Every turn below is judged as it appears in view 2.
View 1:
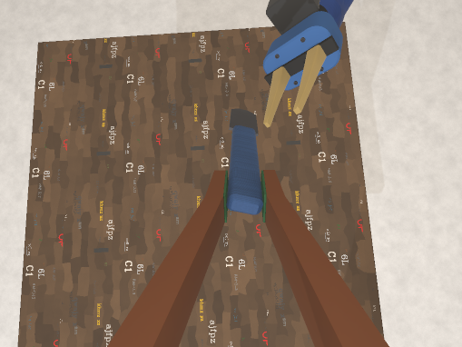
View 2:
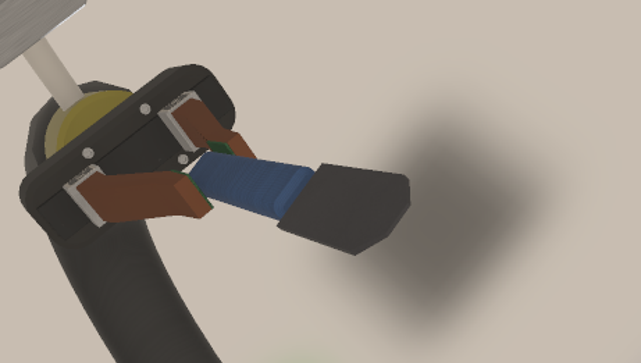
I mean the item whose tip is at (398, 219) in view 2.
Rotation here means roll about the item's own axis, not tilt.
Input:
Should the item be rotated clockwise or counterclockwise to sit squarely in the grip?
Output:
clockwise

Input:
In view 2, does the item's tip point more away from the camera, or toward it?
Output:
toward

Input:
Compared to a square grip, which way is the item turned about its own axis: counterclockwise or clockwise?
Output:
counterclockwise
